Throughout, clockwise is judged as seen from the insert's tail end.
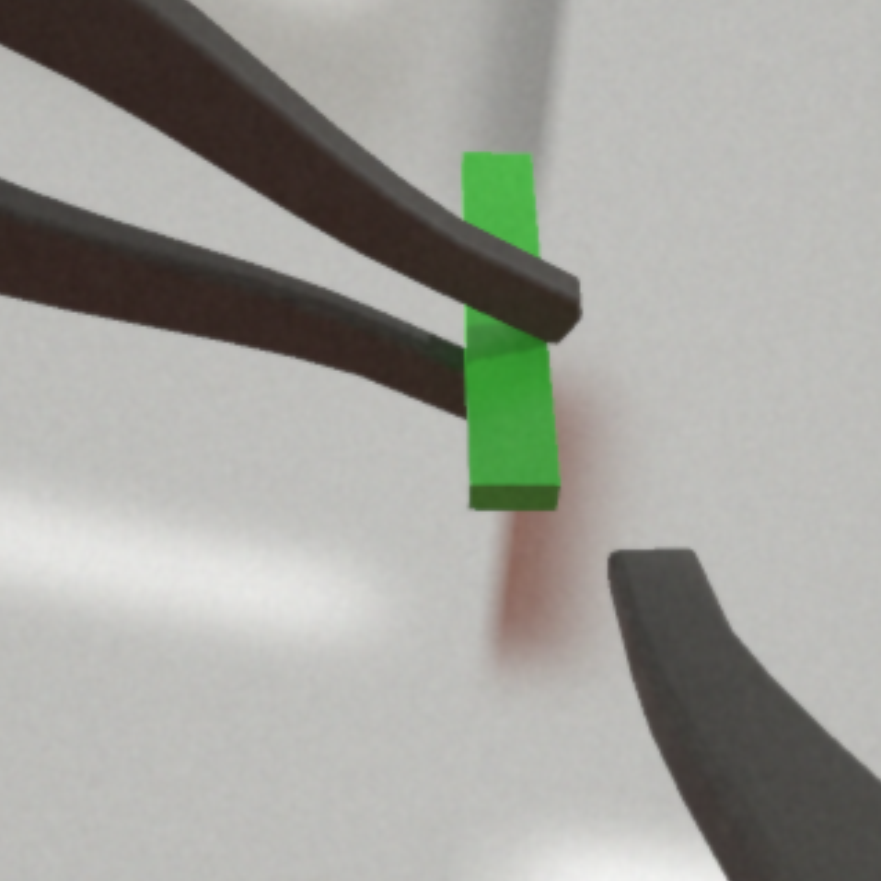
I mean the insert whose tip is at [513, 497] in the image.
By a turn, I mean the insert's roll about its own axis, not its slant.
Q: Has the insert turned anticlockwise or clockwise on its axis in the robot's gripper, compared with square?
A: clockwise
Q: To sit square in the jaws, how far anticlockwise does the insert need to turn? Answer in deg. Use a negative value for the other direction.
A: +29
